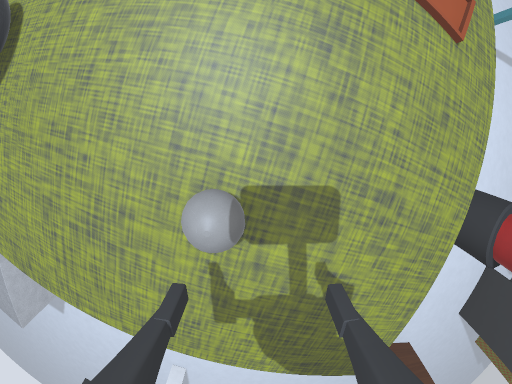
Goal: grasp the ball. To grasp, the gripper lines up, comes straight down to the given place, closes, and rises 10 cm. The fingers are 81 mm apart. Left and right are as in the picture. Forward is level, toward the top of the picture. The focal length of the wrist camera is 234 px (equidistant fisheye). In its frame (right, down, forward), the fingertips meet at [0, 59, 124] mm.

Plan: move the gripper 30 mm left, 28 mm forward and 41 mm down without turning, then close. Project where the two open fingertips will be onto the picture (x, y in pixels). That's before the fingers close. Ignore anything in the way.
[159, 221] and [272, 223]

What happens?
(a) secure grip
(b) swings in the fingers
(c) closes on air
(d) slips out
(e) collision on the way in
a
